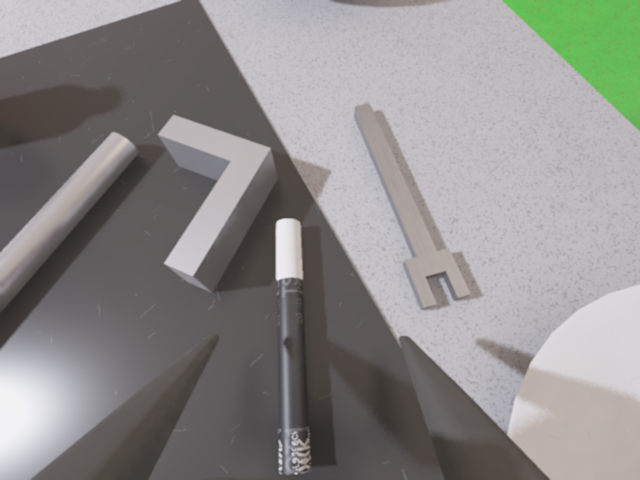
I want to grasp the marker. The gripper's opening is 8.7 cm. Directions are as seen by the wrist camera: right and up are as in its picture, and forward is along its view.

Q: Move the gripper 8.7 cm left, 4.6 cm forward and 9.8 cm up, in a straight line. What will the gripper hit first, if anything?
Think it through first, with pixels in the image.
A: Path of the gripper's tip: [308, 337] to [170, 158]
Height above the table: 4.4 cm to 4.4 cm
Nothing is in the way.
Answer: Nothing
